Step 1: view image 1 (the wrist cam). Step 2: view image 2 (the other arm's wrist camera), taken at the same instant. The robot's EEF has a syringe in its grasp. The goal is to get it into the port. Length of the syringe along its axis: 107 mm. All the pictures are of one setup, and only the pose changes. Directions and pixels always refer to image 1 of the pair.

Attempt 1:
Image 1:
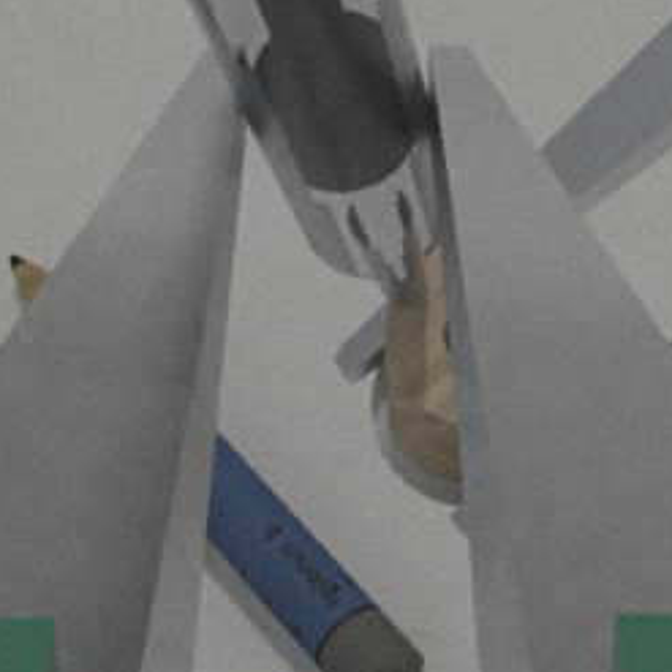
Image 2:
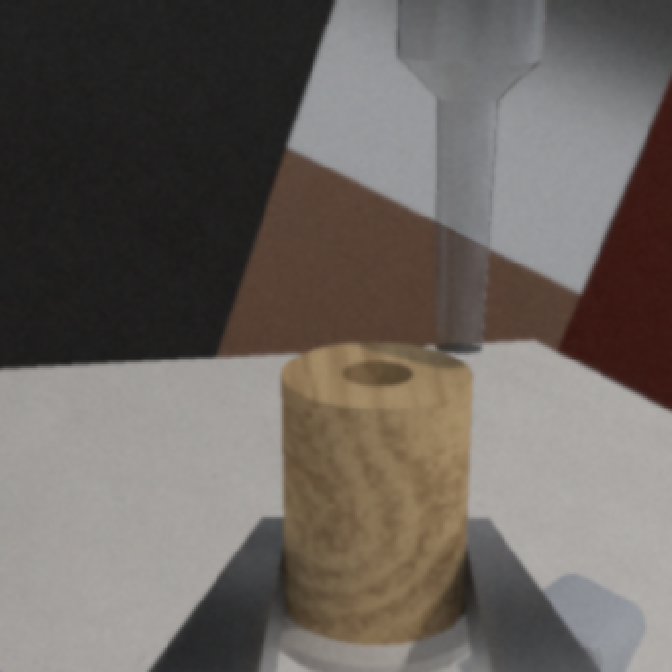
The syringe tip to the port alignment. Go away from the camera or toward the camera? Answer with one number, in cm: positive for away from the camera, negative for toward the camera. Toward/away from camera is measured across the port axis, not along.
-0.3

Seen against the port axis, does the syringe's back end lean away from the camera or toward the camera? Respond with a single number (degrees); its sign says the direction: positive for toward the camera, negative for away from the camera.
4

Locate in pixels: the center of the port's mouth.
(478, 334)

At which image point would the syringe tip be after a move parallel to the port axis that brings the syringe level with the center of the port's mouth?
(405, 290)

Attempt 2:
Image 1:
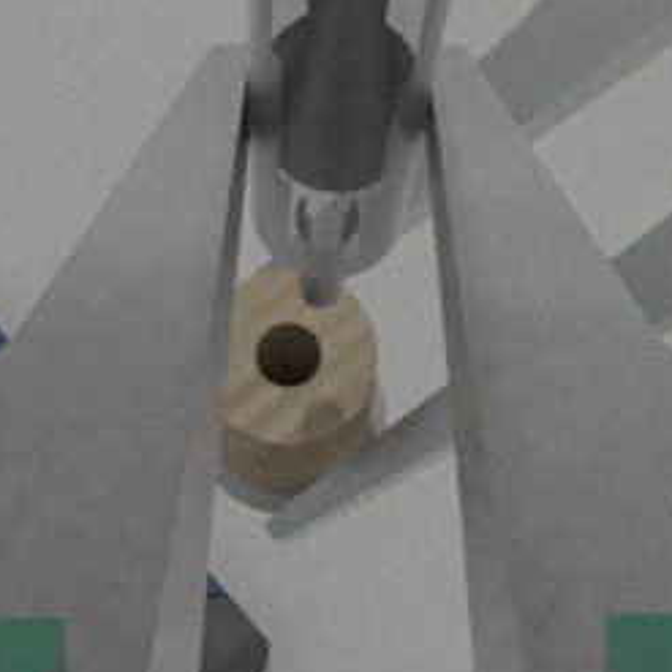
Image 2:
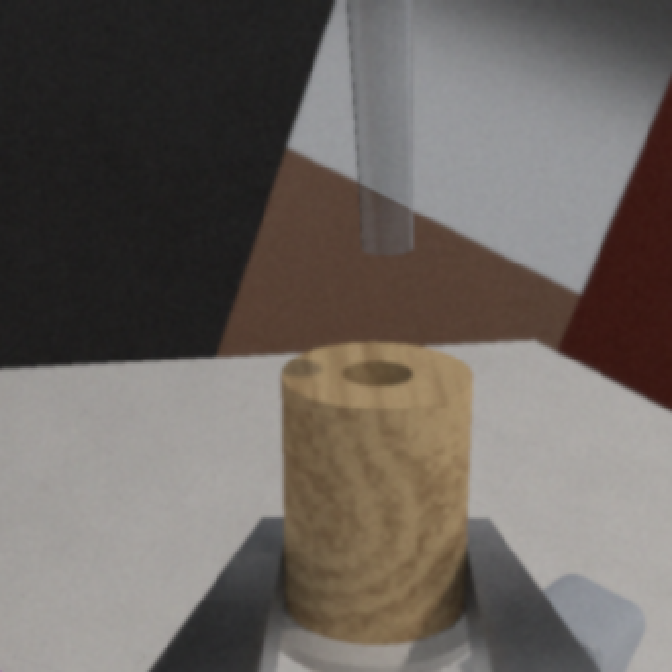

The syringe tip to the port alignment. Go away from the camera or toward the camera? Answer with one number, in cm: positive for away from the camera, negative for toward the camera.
-0.3

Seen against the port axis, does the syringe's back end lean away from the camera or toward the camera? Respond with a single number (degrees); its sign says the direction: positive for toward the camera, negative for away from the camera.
2

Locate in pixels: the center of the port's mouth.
(288, 355)

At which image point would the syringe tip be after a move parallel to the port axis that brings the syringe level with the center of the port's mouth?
(319, 324)

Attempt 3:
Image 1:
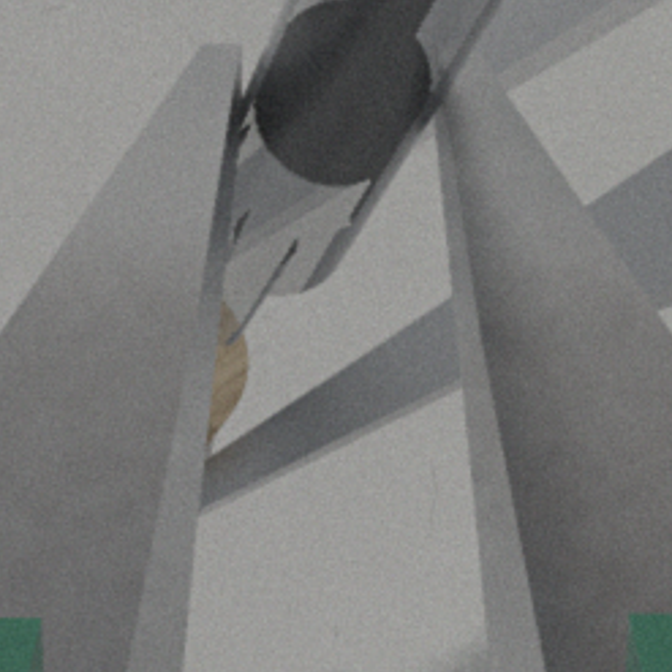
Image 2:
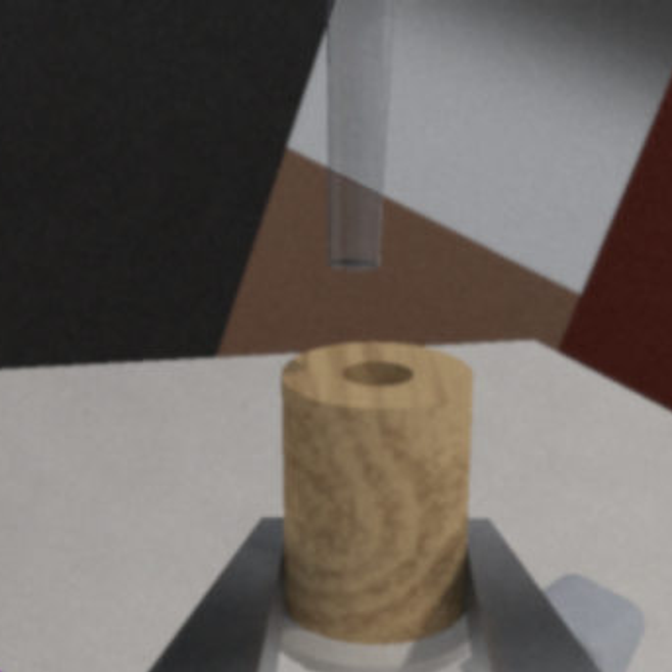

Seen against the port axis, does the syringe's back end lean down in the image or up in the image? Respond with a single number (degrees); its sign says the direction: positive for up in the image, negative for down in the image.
0

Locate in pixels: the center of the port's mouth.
(158, 357)

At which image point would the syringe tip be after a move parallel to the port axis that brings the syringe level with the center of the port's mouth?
(196, 360)

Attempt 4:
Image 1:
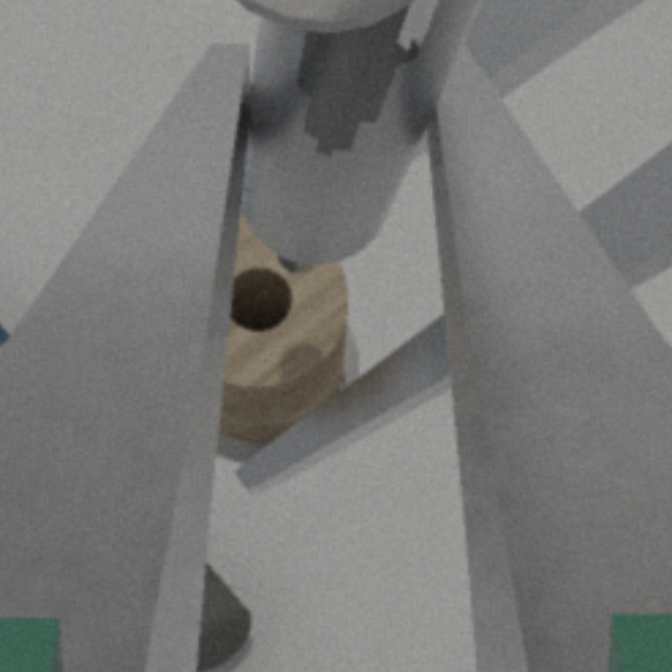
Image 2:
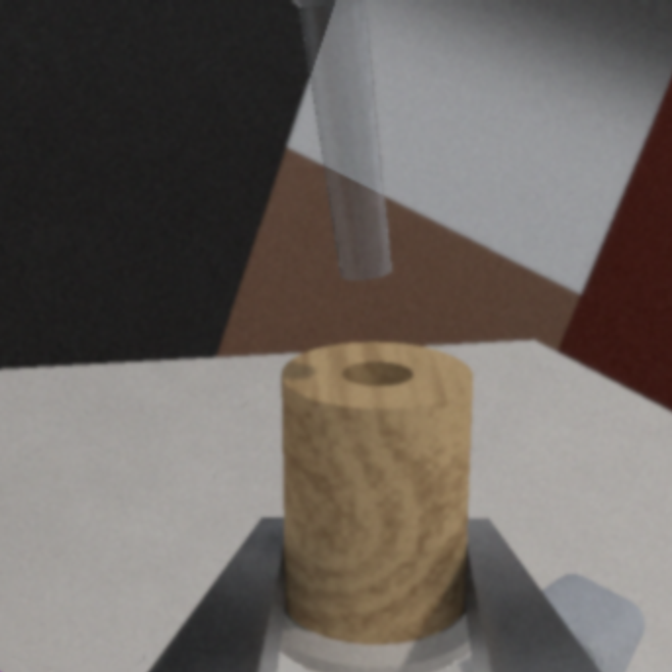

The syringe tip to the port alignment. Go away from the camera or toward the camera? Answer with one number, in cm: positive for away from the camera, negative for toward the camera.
-0.1

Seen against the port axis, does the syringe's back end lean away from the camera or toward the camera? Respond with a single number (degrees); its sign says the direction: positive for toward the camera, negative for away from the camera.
7

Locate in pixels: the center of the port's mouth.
(258, 299)

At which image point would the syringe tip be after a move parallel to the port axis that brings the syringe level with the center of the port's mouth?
(299, 285)

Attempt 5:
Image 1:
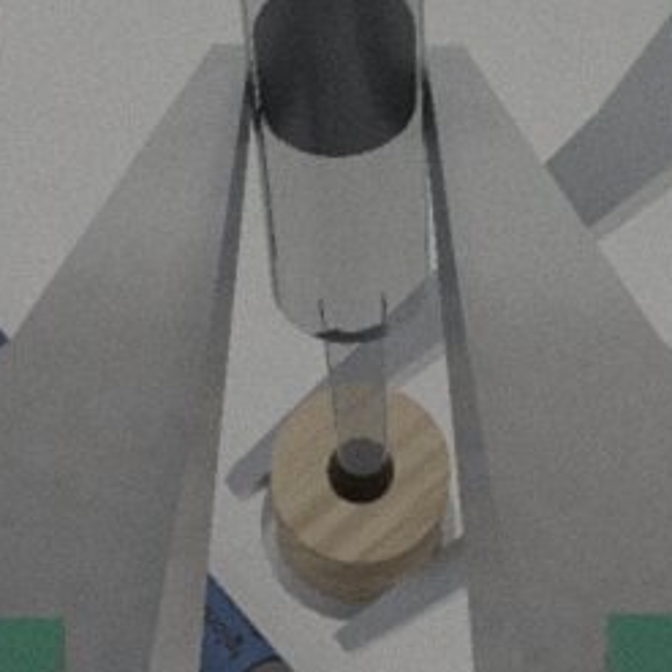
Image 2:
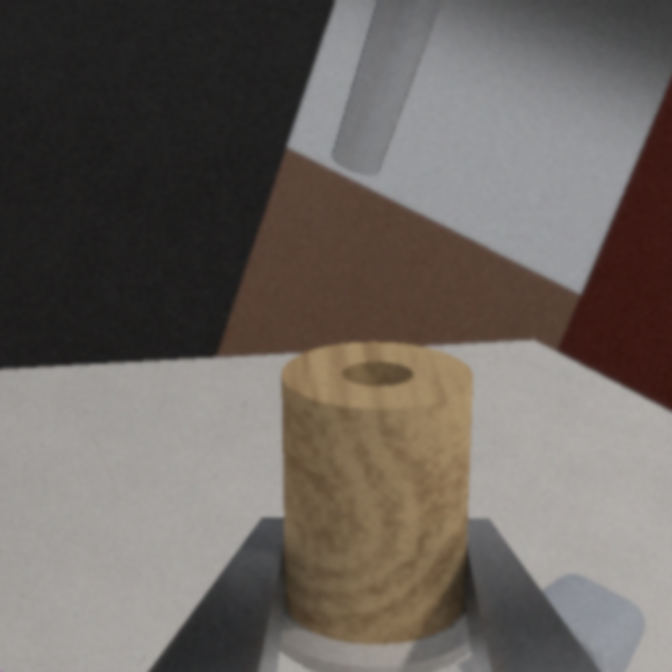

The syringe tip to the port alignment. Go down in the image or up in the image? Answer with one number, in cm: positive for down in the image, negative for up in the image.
-0.2

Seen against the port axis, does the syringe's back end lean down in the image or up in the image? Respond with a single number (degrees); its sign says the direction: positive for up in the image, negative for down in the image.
19

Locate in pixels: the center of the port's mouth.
(360, 470)

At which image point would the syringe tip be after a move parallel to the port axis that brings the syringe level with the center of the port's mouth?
(360, 497)
